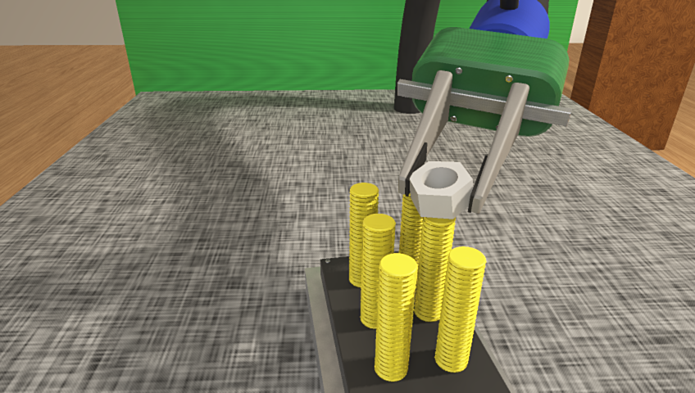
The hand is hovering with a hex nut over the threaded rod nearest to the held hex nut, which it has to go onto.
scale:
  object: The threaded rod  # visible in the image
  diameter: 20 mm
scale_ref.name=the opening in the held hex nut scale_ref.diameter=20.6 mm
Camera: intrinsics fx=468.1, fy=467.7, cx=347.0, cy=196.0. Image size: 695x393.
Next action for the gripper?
Tilt the hex nut's upper end 9° right and 12° away from the camera, pivoting on its leading end. Then slide it straight on.
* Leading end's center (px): [441, 200]
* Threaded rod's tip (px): [439, 215]
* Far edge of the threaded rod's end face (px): [440, 208]
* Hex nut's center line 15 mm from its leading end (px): [439, 180]
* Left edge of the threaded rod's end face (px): [424, 214]
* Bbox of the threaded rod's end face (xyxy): [424, 208, 454, 223]
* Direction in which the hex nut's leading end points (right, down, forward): [0.19, 0.78, 0.60]
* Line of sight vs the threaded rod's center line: 60°
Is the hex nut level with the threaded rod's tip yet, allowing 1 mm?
No
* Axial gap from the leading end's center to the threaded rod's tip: 10.7 mm
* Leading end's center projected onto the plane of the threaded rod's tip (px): [439, 215]
